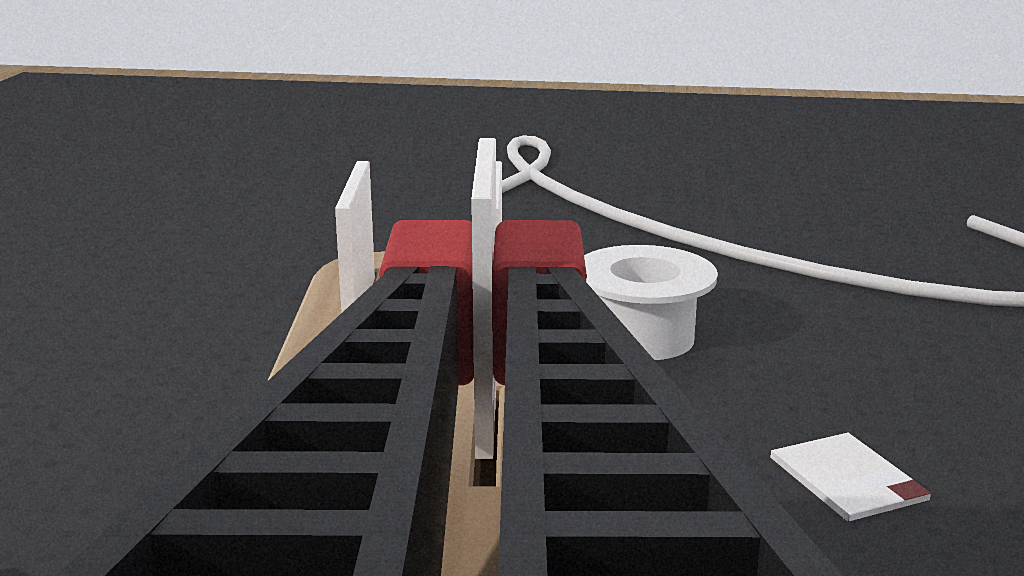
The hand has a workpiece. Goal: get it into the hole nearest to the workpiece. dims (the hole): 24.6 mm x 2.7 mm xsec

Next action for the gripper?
It's lined up and straight, so guide it straight in.
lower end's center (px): (486, 410)
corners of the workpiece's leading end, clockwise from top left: (481, 368), (497, 368), (493, 459), (475, 459)
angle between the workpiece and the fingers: 90°
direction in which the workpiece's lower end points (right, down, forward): [0.00, 0.92, 0.38]
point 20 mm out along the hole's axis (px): (485, 285)
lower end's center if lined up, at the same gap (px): (486, 411)
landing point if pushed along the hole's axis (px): (487, 431)
